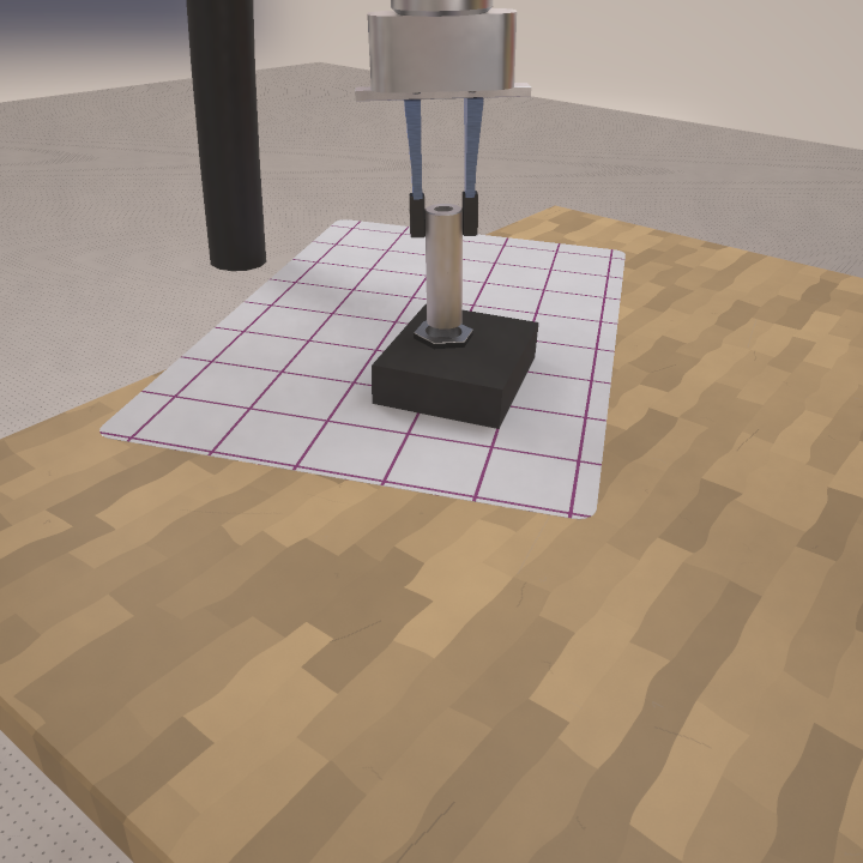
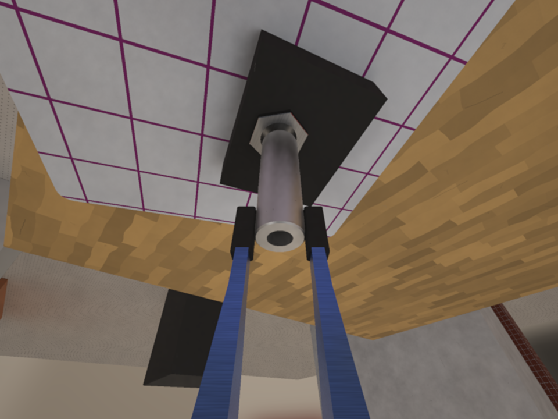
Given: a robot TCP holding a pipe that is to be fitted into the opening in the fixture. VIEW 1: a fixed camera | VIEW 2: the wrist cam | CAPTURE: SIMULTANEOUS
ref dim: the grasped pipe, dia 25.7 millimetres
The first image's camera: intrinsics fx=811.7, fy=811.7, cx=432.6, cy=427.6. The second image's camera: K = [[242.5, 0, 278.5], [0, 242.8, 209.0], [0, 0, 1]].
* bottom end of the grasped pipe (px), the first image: (444, 321)
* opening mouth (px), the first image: (443, 330)
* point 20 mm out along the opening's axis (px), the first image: (444, 305)
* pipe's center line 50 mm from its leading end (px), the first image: (444, 255)
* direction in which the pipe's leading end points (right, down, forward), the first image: [0.01, 0.85, 0.53]
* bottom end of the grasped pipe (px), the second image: (279, 146)
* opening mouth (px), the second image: (278, 139)
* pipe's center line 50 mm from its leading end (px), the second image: (279, 193)
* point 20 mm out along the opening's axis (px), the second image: (280, 155)
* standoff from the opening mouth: 7.7 mm
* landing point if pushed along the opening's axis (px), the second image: (279, 140)
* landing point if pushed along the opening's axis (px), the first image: (444, 331)

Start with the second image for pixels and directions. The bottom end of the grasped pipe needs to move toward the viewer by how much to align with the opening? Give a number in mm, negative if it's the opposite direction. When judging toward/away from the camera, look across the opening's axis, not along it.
0.7

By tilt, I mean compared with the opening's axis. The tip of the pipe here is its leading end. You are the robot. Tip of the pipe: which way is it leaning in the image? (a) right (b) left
a

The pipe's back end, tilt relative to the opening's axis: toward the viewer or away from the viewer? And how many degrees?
0°

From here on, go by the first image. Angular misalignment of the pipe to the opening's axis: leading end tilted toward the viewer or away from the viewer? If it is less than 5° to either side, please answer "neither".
neither
